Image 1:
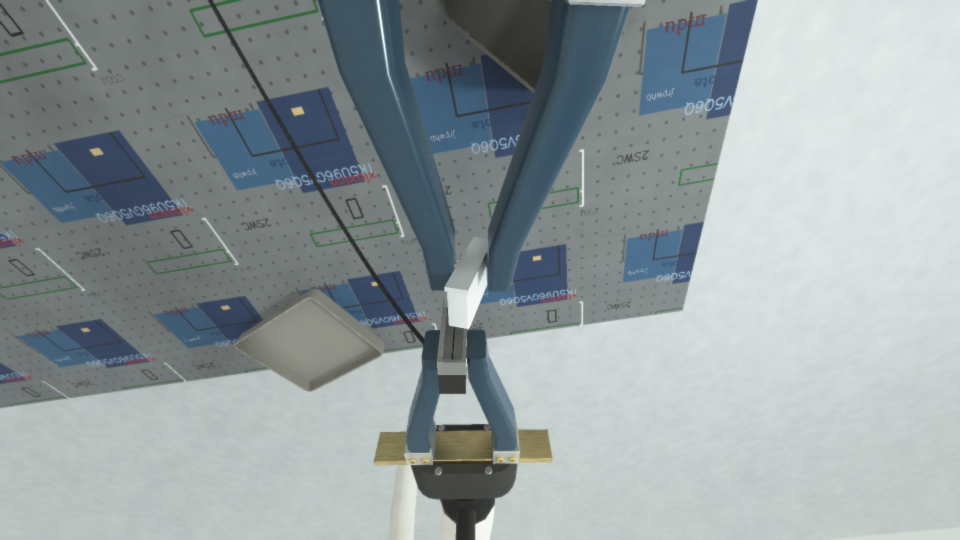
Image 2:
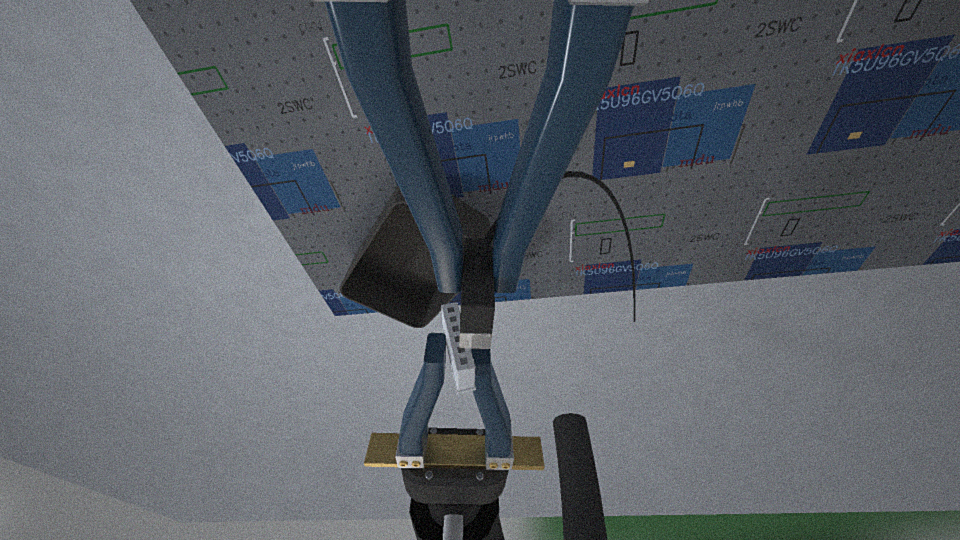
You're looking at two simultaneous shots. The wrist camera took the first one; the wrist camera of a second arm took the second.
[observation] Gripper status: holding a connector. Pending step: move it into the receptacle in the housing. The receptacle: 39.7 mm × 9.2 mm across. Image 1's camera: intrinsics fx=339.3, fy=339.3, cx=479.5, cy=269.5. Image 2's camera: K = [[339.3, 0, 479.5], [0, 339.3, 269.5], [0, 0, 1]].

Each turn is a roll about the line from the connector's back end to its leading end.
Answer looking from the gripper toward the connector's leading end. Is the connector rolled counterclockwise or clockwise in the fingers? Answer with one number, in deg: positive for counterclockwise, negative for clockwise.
-15.1

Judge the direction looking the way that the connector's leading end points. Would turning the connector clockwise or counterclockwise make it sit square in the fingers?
Counterclockwise

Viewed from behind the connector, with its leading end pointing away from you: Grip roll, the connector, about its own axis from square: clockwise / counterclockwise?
Clockwise
